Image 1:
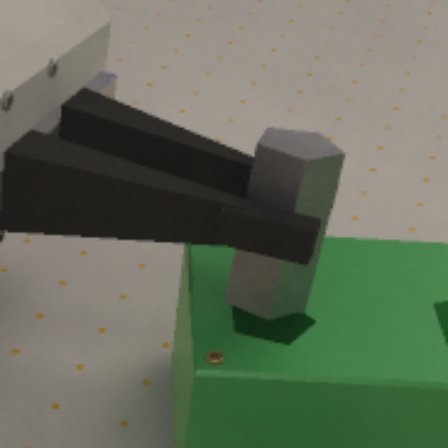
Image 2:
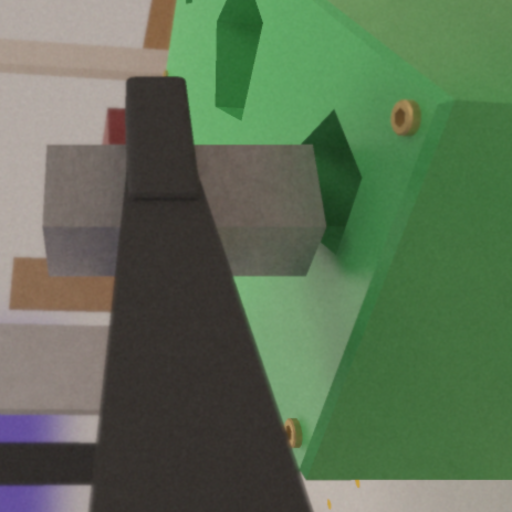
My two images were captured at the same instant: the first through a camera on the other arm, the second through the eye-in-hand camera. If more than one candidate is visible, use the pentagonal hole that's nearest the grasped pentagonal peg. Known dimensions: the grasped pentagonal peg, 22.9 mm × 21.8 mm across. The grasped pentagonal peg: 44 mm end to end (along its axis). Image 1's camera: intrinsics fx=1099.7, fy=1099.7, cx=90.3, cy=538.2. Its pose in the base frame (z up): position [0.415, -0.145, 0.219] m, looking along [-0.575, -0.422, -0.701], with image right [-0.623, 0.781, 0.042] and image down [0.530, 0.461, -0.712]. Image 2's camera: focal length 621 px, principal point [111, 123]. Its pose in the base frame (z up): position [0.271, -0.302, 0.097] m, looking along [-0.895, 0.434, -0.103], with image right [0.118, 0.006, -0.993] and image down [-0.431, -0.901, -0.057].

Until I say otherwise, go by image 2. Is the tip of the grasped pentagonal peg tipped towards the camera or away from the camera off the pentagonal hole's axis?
Towards

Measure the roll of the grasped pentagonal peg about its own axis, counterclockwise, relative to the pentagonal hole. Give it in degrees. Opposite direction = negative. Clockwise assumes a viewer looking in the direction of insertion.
-17

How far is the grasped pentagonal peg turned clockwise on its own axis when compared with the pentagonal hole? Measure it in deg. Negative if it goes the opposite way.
17

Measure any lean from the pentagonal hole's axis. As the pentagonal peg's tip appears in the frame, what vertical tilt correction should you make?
Tip tilted down

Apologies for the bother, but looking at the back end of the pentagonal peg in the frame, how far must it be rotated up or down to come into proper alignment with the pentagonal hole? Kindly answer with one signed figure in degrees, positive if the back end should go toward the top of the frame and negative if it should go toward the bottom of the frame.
+3°
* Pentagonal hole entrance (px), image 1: [270, 319]
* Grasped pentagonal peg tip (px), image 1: [263, 299]
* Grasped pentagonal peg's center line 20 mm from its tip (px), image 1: [279, 232]
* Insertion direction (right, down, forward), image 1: [-0.04, 0.71, 0.70]
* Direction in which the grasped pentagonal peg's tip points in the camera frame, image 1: [-0.11, 0.77, 0.63]
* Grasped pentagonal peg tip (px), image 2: [302, 205]
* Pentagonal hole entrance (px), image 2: [324, 181]
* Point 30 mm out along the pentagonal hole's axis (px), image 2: [155, 173]
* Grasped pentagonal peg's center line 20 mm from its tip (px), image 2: [187, 205]
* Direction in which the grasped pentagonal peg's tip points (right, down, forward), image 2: [1.00, 0.00, 0.00]
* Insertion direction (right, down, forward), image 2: [0.99, 0.06, 0.10]
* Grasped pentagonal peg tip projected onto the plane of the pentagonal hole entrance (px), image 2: [323, 206]
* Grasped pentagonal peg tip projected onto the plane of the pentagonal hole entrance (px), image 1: [261, 311]

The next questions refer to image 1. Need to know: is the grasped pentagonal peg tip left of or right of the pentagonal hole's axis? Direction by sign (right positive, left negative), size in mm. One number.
-2.8

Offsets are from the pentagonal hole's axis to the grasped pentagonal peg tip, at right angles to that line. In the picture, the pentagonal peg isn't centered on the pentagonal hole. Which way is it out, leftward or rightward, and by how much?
Leftward, 2.8 mm
